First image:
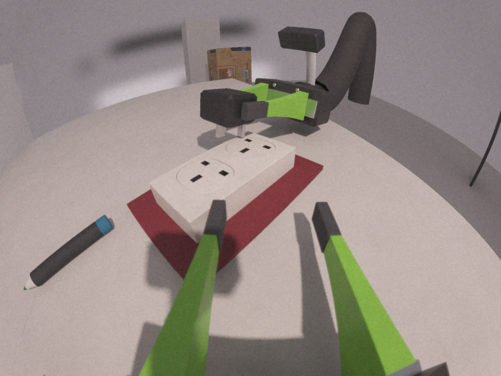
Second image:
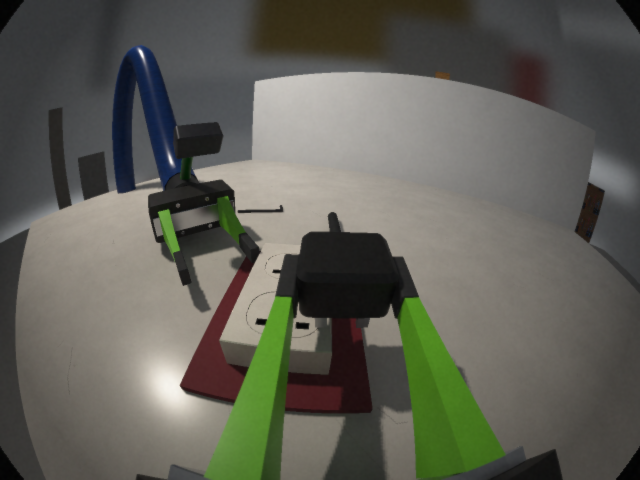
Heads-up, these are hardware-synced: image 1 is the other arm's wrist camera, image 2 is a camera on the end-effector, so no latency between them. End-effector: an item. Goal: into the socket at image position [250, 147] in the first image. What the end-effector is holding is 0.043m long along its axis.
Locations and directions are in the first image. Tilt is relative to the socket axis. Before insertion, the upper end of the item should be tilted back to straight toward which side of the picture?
Left

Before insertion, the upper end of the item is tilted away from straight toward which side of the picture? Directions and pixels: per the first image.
Right

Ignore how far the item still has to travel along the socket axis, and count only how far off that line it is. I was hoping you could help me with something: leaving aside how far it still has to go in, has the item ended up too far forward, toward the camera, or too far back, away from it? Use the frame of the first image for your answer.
back

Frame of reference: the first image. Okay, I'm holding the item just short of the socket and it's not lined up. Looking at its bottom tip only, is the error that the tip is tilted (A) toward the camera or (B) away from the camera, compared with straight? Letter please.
A

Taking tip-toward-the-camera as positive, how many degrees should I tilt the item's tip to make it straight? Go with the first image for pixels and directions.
-3 degrees

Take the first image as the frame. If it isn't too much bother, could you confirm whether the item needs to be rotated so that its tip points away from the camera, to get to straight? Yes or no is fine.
Yes

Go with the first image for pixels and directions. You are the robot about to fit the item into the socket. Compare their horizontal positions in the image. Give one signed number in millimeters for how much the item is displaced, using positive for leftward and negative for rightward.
+22 mm
